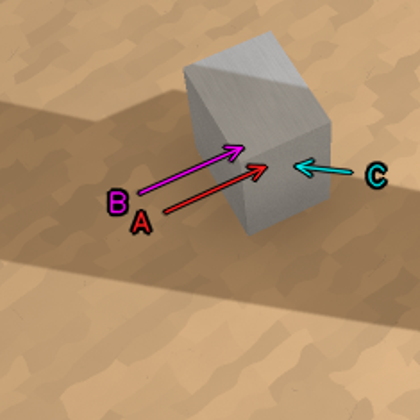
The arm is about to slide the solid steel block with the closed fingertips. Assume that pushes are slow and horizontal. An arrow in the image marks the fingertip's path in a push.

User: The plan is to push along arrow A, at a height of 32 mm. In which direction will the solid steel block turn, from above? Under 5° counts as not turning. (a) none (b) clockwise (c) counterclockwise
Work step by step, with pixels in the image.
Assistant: The push goes from (165, 212) to (264, 167).
In the image, it goes mostly right.
The center of mass is at (259, 135). Projected to the push's height, it's at (259, 141).
The push's line passes below the center of mass.
Pushing right, below the center of mass, turns it counterclockwise.
Answer: c
